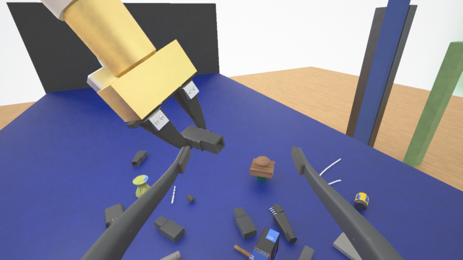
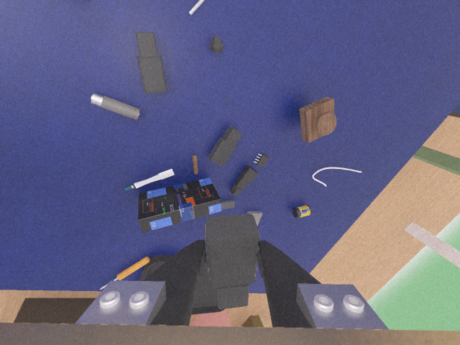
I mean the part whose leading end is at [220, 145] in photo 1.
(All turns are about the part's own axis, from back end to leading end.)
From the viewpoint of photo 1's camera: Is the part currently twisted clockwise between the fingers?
Yes
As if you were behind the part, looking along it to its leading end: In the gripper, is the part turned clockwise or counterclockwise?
Counterclockwise
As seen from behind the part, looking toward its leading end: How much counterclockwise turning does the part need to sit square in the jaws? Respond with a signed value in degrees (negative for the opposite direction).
-7
